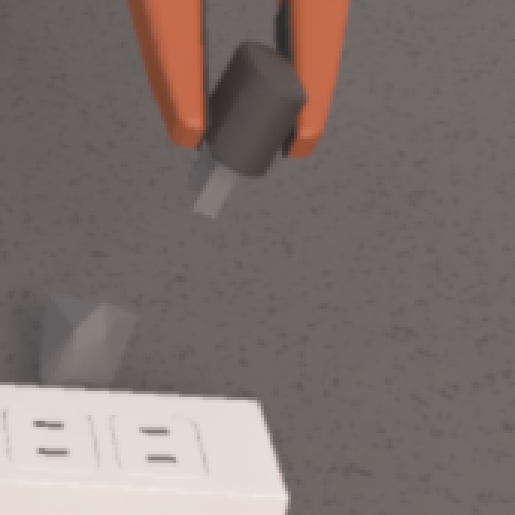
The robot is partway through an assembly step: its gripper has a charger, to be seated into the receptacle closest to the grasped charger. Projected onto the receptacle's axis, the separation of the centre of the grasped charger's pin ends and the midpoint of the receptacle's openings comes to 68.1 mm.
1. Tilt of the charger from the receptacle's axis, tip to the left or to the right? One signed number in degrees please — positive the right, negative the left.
-19

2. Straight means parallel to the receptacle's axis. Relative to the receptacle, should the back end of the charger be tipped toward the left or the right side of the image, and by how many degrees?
Toward the left side, 19 degrees

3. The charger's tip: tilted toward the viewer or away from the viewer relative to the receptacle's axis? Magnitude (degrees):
toward, 6 degrees

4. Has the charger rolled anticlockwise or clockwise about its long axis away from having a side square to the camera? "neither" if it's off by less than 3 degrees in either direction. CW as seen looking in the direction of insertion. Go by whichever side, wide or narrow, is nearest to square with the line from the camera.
anticlockwise

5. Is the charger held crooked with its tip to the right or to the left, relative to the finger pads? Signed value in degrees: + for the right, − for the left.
-19

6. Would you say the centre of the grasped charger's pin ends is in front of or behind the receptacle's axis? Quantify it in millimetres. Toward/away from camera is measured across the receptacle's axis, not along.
behind, 5 mm

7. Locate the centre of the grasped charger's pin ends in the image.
x=198, y=201

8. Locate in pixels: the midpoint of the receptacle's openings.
x=158, y=445

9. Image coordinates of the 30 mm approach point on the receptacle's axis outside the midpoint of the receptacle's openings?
x=176, y=344

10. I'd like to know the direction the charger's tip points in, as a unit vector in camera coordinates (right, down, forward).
[-0.46, 0.83, 0.31]

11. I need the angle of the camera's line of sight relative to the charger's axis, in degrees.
71 degrees

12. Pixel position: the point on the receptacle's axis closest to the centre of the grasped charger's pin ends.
x=200, y=210

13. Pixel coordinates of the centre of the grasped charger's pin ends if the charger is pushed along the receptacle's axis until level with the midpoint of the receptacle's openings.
x=156, y=434
